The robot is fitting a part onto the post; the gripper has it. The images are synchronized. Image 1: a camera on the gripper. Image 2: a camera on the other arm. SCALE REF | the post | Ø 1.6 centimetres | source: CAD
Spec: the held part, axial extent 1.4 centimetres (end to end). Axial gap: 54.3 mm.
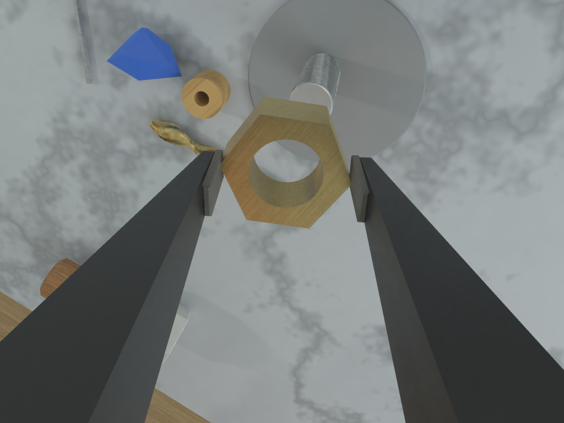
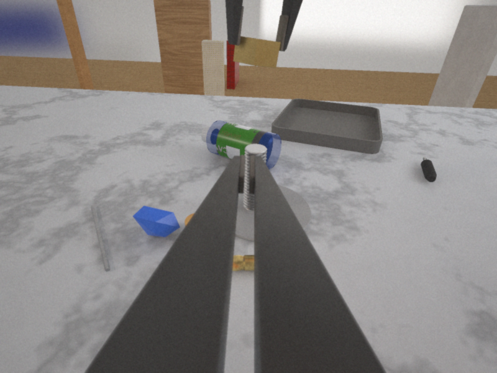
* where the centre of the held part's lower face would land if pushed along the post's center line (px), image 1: (310, 92)

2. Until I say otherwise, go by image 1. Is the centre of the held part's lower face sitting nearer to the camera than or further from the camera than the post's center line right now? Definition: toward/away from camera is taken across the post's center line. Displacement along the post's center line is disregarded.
nearer

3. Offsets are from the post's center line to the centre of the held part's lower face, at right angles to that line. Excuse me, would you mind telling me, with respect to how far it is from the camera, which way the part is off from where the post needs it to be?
Too near the camera
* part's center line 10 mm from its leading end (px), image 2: (258, 45)
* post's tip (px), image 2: (255, 148)
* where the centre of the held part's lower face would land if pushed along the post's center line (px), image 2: (252, 145)
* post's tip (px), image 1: (310, 105)
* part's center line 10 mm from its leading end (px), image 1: (286, 168)
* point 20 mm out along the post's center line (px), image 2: (257, 120)
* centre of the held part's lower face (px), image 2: (255, 63)

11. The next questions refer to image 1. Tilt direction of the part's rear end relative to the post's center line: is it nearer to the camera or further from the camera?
nearer
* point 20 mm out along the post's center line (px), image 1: (303, 124)

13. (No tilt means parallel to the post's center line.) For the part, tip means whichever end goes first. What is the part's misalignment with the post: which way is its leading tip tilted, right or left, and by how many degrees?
Left, 7.1 degrees

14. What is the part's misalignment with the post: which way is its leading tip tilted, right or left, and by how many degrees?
Left, 7.1 degrees
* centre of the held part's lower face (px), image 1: (287, 151)

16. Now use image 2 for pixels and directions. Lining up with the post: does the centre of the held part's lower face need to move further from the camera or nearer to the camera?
nearer

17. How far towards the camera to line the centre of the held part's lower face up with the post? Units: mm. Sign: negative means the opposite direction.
3.7
